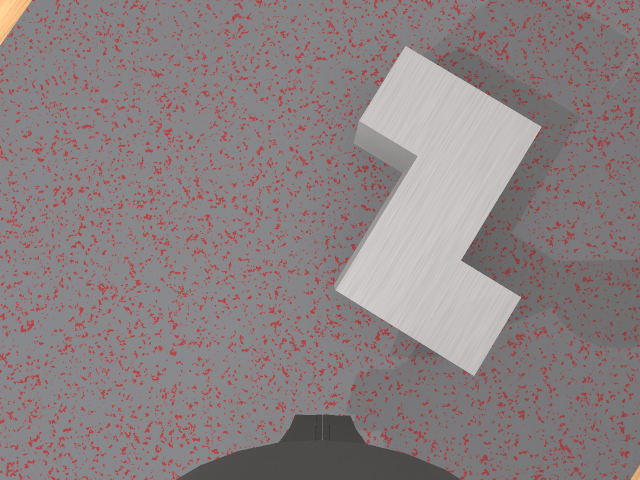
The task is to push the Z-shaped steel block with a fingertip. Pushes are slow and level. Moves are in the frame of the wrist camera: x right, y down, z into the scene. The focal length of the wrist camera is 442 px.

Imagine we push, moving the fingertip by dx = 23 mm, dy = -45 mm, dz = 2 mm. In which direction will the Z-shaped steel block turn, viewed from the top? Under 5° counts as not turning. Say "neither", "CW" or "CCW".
neither
